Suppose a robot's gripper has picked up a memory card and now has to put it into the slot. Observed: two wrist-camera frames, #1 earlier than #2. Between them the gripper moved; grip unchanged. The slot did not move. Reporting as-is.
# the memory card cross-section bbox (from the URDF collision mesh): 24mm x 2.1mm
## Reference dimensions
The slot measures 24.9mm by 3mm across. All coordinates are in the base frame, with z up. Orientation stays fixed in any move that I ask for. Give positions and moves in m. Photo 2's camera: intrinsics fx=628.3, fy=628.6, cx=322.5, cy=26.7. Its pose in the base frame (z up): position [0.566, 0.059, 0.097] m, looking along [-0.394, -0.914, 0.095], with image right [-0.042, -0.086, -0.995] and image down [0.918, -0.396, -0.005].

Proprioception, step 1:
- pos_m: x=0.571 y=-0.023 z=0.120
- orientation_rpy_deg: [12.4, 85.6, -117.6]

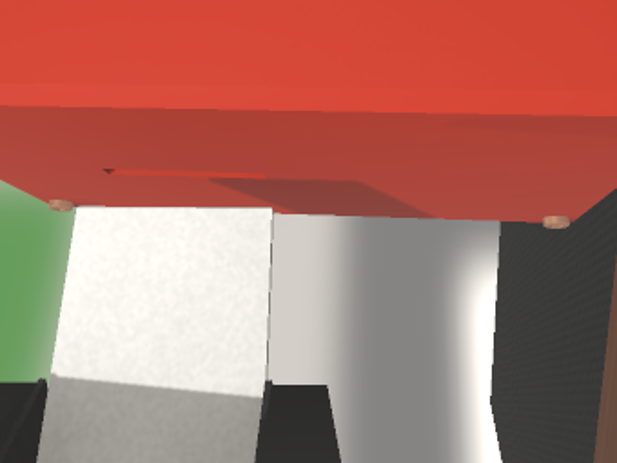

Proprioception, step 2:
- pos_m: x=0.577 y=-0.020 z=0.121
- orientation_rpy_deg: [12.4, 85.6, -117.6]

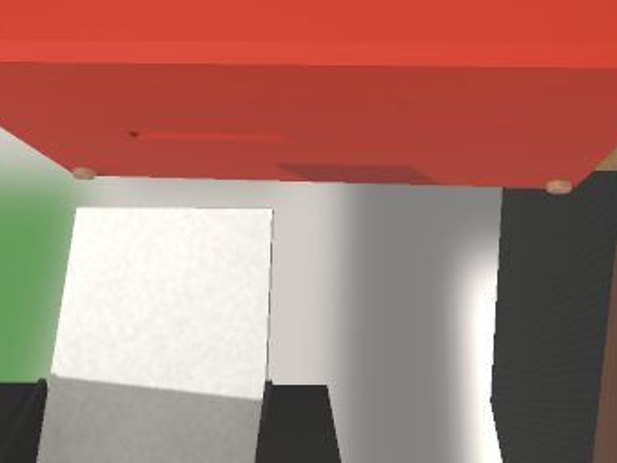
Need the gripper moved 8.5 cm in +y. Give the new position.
x=0.577 y=0.065 z=0.121
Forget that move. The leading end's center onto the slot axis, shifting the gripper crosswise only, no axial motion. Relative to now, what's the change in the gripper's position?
x=0.002 y=-0.018 z=0.003
